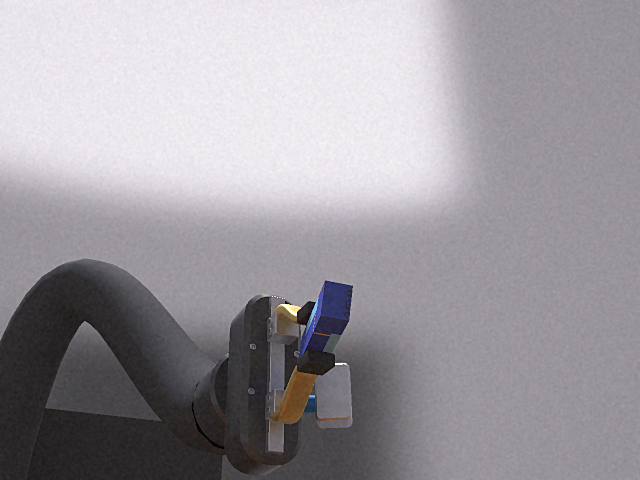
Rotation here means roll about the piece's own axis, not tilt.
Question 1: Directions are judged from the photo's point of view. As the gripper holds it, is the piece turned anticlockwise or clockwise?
Clockwise
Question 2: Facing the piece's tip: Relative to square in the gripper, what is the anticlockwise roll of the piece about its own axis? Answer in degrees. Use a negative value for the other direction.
-8
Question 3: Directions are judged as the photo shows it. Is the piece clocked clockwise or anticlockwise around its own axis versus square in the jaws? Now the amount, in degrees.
Clockwise, 8°
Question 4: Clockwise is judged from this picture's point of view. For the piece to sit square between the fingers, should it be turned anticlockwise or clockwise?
Anticlockwise
